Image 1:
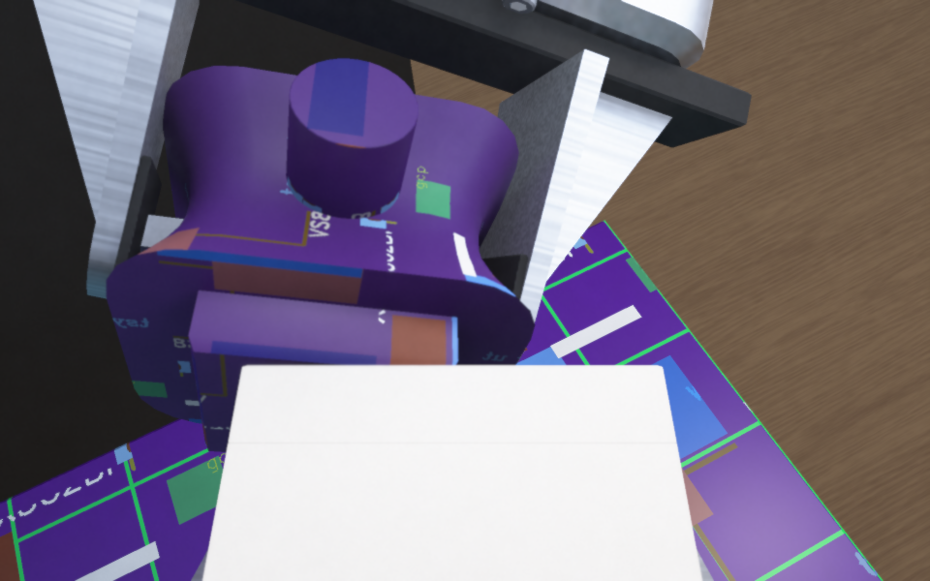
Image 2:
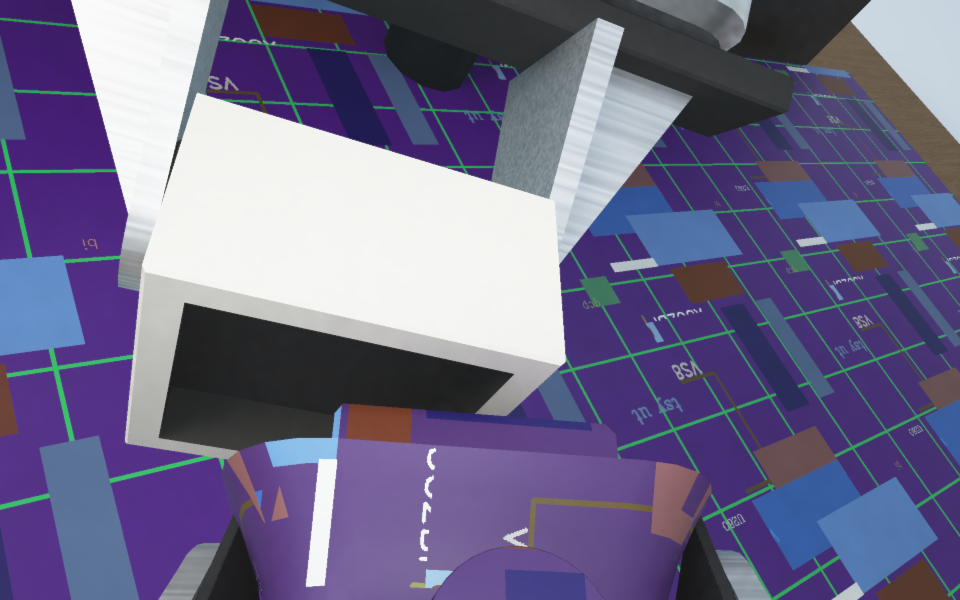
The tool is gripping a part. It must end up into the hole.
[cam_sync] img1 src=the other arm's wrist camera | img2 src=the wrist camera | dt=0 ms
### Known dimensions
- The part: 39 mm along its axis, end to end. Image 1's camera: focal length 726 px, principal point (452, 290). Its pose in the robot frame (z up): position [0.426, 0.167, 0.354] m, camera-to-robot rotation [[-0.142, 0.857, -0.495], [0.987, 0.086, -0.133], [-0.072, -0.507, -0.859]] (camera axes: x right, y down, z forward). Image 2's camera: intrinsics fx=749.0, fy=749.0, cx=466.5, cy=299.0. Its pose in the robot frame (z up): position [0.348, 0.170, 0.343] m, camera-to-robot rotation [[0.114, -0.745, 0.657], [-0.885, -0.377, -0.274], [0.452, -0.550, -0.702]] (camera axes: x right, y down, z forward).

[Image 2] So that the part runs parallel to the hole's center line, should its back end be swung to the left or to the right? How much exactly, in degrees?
1 deg left
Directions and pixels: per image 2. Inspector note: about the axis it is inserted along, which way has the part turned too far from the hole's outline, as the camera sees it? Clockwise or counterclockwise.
counterclockwise
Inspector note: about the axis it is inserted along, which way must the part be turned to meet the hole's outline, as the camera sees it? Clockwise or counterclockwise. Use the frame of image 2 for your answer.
clockwise
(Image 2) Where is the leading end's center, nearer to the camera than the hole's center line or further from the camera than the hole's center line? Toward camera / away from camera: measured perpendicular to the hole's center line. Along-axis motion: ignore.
Further
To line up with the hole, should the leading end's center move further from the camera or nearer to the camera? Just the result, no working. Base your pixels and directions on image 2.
Nearer
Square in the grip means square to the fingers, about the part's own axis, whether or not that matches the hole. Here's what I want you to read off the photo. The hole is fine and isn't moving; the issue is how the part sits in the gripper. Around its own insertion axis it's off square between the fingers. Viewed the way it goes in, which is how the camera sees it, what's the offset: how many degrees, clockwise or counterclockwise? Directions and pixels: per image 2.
10 degrees clockwise
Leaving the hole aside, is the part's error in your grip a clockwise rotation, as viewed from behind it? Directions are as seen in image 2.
Yes
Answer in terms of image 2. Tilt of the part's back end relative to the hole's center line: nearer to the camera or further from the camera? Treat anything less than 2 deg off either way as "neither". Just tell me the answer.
neither
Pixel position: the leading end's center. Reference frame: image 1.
(317, 416)
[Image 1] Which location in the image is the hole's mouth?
(452, 445)
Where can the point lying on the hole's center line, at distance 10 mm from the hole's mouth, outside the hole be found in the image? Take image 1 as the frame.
(452, 377)
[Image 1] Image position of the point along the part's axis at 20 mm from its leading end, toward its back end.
(330, 293)
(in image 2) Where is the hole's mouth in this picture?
(321, 408)
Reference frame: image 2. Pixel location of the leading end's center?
(455, 462)
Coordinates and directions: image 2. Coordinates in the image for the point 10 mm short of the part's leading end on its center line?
(454, 542)
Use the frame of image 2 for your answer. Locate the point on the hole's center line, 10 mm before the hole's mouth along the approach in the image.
(310, 487)
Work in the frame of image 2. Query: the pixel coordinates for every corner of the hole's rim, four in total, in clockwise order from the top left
(184, 302), (514, 373), (410, 478), (158, 438)
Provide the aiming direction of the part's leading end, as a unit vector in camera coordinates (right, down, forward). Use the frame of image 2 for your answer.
[0.00, -0.83, 0.55]
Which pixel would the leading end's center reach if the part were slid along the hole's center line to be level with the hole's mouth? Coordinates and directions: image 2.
(456, 433)
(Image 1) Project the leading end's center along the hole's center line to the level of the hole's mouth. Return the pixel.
(314, 445)
